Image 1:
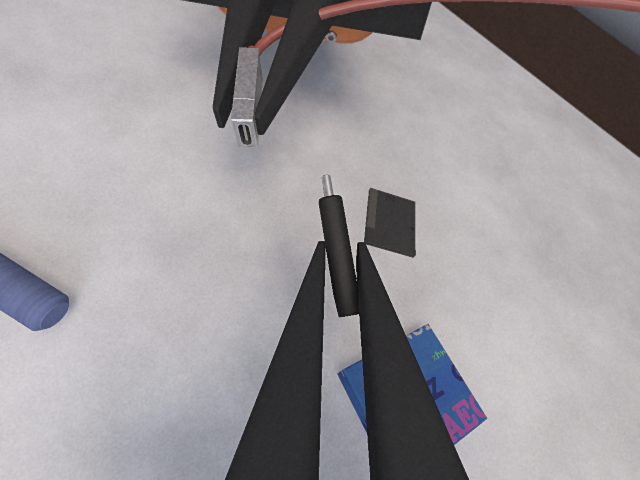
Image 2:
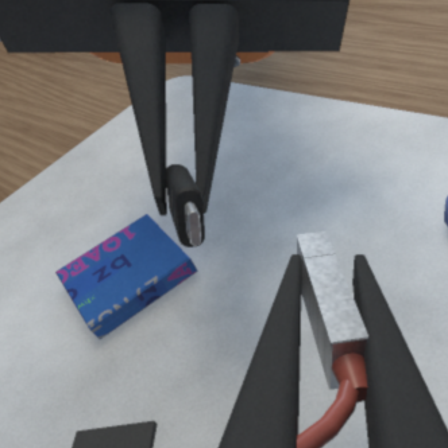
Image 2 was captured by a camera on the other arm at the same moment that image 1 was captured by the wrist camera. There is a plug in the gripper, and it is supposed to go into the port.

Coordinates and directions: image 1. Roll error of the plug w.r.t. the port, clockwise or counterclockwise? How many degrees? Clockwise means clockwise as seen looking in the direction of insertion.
5° counterclockwise
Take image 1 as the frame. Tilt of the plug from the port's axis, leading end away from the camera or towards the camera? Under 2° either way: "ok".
Towards
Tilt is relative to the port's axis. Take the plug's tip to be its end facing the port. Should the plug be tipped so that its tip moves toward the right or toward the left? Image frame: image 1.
Its tip should move toward the right.
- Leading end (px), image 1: [326, 179]
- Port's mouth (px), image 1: [245, 134]
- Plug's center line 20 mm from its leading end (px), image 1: [337, 248]
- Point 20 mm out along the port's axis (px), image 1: [239, 192]
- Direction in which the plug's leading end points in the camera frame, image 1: [-0.16, -0.97, 0.20]
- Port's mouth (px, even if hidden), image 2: [310, 255]
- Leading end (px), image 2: [194, 228]
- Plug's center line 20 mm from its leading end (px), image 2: [184, 203]
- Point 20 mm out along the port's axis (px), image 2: [294, 205]
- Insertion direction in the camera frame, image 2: [0.20, 0.62, -0.76]
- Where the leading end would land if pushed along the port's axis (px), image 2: [196, 271]
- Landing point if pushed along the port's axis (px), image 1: [325, 136]
